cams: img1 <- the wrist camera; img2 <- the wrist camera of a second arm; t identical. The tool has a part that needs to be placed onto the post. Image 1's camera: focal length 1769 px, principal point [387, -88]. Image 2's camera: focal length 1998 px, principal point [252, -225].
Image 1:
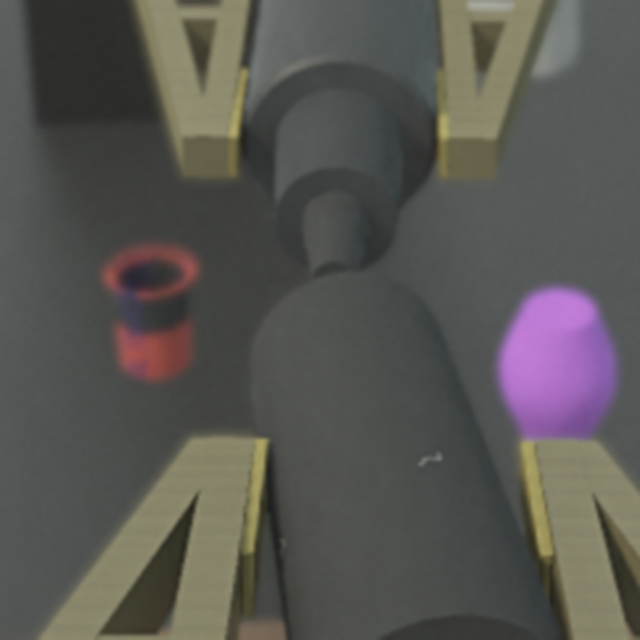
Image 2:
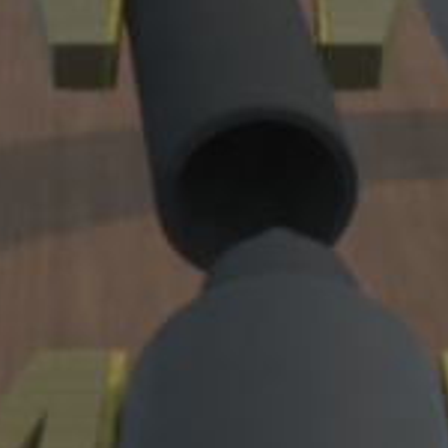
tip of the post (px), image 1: [334, 280]
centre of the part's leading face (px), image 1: [348, 363]
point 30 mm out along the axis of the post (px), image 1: [324, 507]
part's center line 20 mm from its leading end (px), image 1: [381, 488]
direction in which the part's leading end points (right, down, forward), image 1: [-0.14, -0.21, 0.97]
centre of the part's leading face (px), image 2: [258, 196]
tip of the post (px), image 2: [278, 252]
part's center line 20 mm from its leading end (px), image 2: [227, 76]
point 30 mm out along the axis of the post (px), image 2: [274, 110]
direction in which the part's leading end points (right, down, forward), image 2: [0.14, 0.35, -0.93]
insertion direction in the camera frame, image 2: [0.00, 0.19, -0.98]
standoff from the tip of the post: 11.7 mm
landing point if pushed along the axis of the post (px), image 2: [259, 258]
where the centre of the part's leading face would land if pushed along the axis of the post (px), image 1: [350, 284]
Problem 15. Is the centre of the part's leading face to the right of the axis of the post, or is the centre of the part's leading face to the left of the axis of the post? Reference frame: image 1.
right
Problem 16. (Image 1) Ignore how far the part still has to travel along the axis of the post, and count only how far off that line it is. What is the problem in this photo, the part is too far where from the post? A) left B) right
B
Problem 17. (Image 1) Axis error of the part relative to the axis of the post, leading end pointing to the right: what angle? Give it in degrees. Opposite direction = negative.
-8
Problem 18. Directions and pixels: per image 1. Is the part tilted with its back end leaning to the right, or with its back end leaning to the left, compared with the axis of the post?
right
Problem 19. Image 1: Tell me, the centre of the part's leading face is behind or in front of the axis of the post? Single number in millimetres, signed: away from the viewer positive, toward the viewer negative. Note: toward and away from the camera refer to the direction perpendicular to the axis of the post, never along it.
0.4
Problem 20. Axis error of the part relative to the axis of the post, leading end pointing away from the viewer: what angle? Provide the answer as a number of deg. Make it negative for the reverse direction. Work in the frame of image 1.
10
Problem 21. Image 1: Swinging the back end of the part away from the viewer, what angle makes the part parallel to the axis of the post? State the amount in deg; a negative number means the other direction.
10
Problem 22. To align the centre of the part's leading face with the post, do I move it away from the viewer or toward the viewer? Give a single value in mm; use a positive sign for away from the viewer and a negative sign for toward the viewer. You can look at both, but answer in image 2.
-0.4
